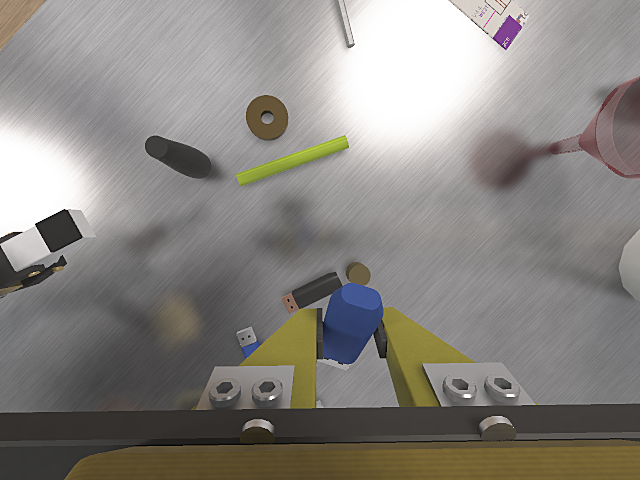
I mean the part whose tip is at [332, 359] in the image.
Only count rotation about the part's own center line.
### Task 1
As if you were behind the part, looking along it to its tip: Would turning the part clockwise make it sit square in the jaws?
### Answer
No
